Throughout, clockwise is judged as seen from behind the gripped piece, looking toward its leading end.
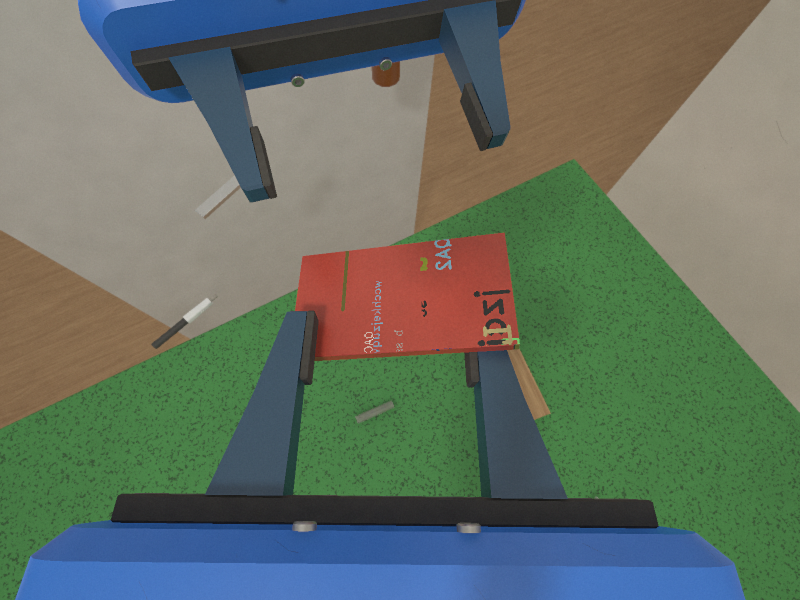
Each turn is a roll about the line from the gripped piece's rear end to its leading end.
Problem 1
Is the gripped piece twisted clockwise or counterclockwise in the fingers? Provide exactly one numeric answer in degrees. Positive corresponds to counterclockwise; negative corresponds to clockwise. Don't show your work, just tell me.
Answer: 14
